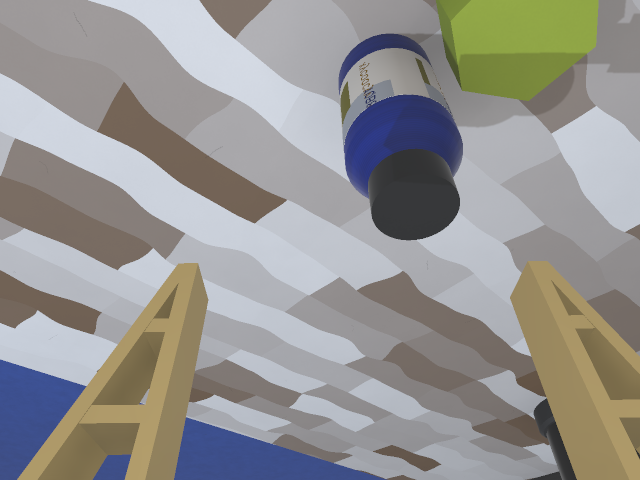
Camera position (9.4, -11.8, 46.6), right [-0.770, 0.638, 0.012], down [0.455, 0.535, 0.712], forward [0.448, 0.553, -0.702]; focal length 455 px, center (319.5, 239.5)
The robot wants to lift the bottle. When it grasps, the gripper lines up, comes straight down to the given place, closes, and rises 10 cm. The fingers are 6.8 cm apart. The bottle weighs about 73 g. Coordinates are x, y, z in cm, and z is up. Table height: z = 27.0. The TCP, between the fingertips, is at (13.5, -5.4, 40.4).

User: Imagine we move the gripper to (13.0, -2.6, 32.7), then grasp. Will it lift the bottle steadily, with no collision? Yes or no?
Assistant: Yes
